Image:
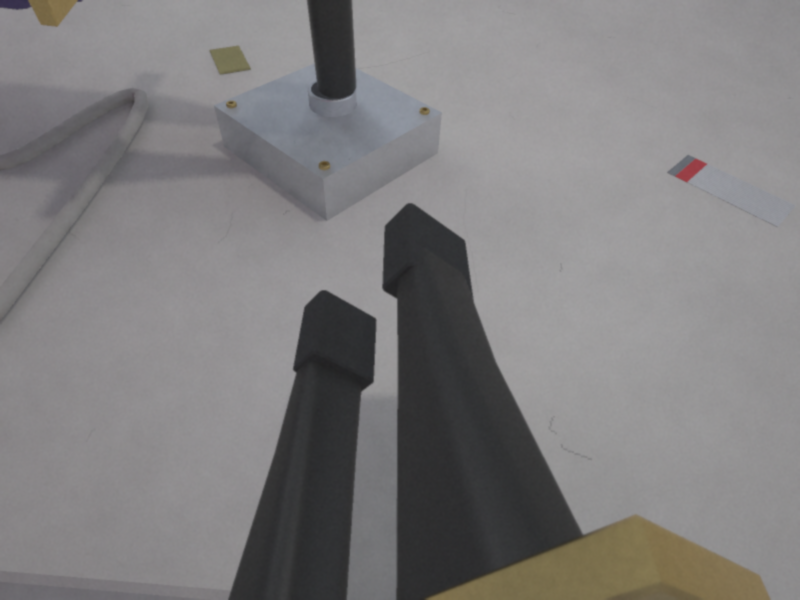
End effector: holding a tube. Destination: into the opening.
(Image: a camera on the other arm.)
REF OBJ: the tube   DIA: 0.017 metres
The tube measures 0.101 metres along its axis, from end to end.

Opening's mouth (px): (332,88)
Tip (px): (336,85)
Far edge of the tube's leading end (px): (336,73)
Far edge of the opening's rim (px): (331,78)
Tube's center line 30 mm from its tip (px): (331,17)
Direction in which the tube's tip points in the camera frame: [-0.02, 0.54, 0.84]
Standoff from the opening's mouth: 1.5 mm
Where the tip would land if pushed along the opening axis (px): (337,88)
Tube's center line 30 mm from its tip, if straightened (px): (332,12)
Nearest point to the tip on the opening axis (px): (331,85)
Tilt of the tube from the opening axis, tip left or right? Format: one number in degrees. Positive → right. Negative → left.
+1.4
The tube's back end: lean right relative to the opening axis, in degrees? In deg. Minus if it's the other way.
-1.4
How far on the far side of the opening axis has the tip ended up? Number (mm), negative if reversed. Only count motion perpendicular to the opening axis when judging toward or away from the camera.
-0.3
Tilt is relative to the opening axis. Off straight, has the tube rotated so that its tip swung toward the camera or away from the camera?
Away from the camera
